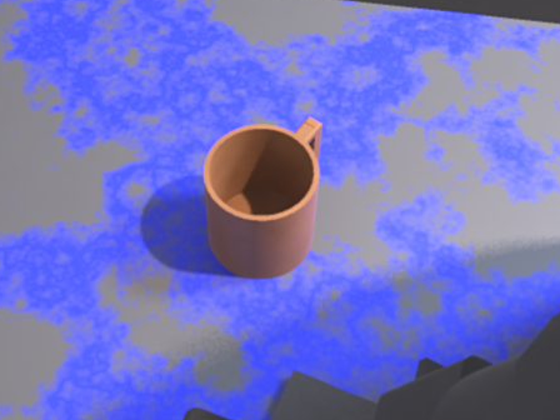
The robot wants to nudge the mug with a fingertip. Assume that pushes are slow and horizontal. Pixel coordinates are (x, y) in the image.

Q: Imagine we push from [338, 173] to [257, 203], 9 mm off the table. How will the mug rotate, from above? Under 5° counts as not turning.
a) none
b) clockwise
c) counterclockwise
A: c
